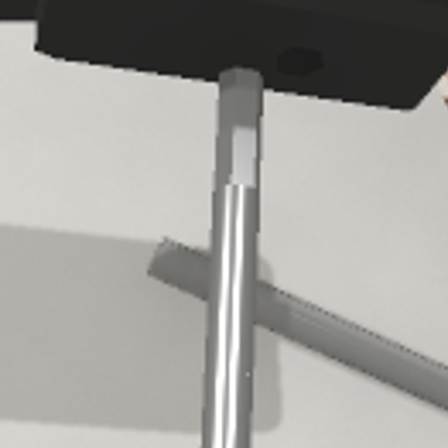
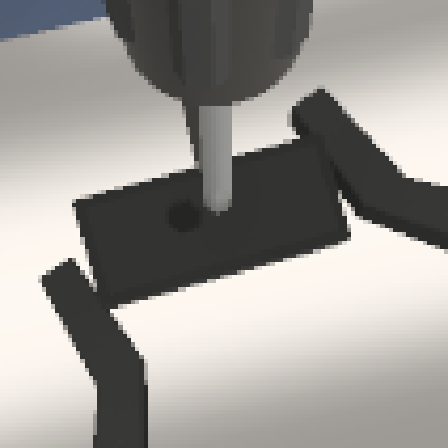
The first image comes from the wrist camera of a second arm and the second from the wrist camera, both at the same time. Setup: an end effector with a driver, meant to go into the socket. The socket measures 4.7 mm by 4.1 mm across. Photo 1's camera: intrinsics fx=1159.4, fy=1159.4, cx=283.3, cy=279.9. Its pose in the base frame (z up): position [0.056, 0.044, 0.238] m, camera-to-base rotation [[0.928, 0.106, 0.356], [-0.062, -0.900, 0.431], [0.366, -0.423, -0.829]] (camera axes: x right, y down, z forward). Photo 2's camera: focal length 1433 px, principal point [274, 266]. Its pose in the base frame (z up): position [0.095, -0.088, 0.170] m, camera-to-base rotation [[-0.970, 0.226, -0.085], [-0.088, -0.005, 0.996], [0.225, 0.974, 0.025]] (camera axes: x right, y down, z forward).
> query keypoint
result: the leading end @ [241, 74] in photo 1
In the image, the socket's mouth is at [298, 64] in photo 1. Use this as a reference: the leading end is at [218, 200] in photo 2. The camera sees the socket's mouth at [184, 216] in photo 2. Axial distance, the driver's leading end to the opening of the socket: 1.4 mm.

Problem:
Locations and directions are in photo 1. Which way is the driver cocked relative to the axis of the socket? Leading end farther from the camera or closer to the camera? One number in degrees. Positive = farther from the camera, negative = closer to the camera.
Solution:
-10

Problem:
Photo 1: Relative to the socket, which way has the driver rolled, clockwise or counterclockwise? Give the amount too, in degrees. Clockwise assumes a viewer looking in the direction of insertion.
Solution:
Unclear from this view: probably between 11 deg clockwise and 20 deg counterclockwise. A closer look or another angle would help.

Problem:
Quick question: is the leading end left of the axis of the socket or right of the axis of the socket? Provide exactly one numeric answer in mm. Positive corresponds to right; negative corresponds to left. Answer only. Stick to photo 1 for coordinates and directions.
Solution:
-4.7

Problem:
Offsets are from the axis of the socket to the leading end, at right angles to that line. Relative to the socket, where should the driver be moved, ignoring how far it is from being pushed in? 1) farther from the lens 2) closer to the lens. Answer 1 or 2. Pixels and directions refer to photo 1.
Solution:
1

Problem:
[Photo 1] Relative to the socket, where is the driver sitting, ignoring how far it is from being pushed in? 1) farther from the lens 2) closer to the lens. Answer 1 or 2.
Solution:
2
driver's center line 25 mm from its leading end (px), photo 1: [228, 377]
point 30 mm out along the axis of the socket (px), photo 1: [318, 412]
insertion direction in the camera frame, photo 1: [-0.04, -0.92, 0.39]
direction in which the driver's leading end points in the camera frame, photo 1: [0.03, -0.98, 0.21]
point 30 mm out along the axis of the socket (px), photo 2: [187, 193]
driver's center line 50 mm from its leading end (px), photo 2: [214, 56]
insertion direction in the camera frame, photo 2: [-0.08, 0.05, 1.00]
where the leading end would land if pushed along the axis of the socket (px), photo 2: [217, 201]
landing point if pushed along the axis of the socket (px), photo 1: [241, 60]
